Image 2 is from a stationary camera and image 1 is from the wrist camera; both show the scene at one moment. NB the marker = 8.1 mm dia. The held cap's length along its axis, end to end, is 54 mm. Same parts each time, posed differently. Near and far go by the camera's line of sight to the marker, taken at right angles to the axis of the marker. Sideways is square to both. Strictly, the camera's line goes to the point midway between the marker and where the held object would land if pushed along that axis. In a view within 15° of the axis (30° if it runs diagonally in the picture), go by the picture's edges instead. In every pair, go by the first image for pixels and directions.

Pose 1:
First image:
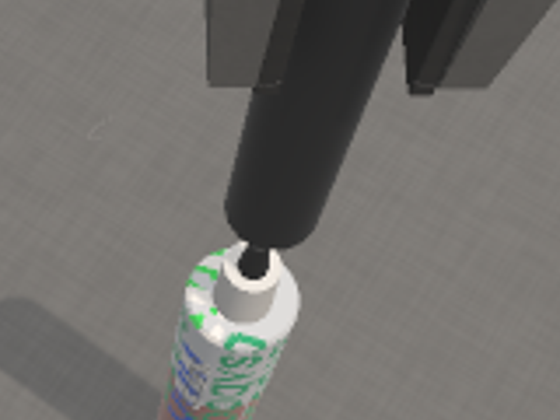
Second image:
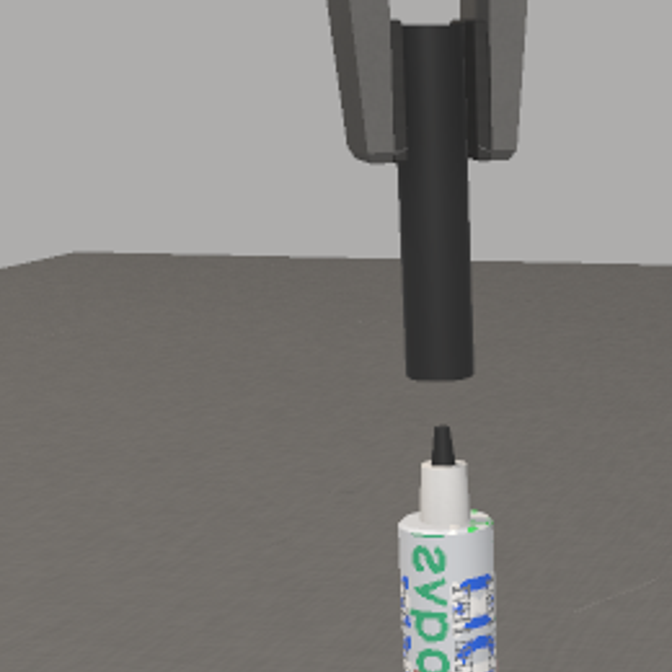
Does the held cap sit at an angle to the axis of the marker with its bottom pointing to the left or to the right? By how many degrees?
0°
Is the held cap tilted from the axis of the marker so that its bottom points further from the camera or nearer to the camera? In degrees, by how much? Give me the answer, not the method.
0°
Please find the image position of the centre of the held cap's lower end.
(271, 208)
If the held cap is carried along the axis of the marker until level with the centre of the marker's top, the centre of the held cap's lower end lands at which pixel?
(260, 243)

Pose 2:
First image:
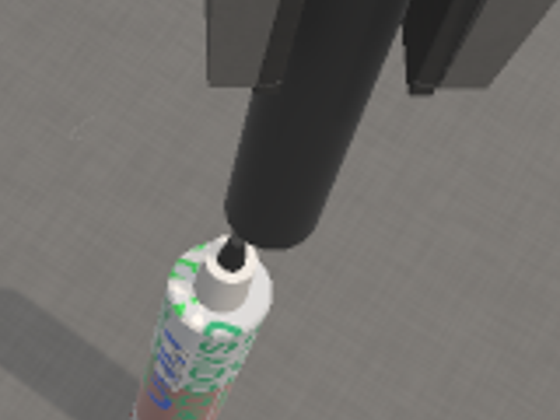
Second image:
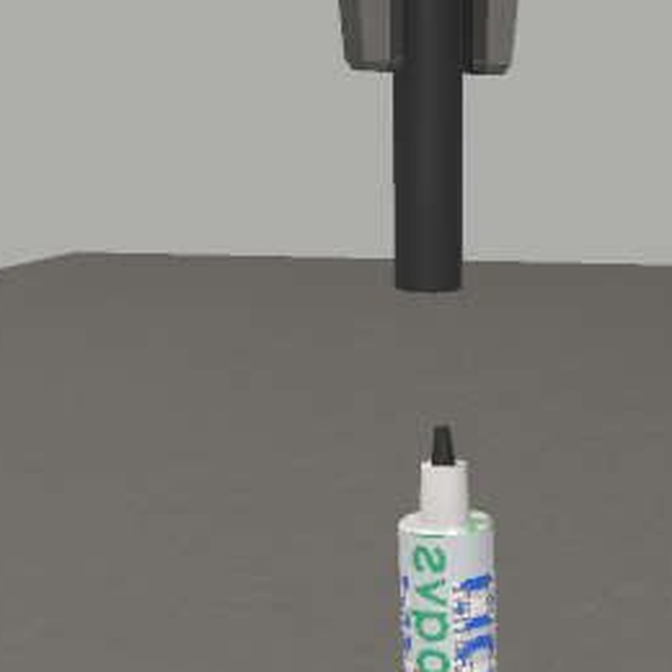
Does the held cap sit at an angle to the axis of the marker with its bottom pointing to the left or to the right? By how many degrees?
Right, 2°
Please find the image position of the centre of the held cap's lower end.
(271, 208)
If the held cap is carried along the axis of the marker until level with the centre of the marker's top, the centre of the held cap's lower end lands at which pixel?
(239, 288)

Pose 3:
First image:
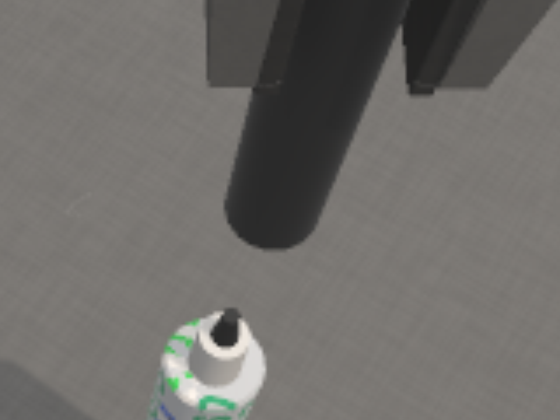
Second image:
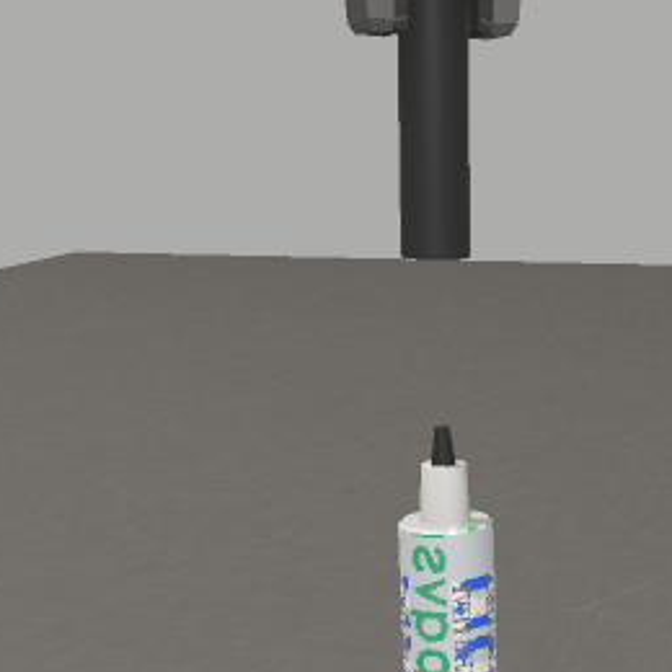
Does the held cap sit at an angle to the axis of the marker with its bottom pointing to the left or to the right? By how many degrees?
Right, 1°
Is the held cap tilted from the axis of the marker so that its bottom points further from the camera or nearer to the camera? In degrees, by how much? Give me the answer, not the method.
Further, 4°
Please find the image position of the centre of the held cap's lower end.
(271, 208)
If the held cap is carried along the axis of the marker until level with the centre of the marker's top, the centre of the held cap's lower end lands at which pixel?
(232, 317)
